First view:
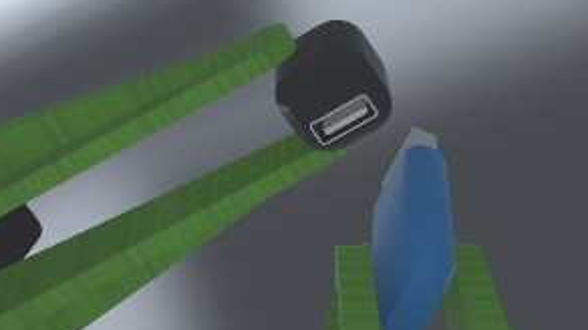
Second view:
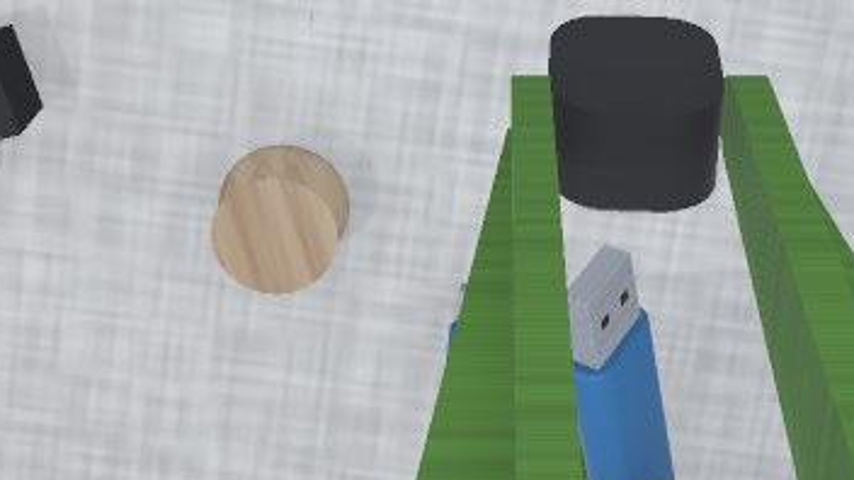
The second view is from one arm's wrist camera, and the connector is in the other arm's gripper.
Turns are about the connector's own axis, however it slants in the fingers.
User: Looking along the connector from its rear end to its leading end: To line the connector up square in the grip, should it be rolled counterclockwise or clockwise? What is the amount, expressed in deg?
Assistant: counterclockwise, 25.3°
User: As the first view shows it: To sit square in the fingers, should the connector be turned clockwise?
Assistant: no
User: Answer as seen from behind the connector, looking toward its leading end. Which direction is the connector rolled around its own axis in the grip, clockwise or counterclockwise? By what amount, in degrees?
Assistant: clockwise, 25.3°
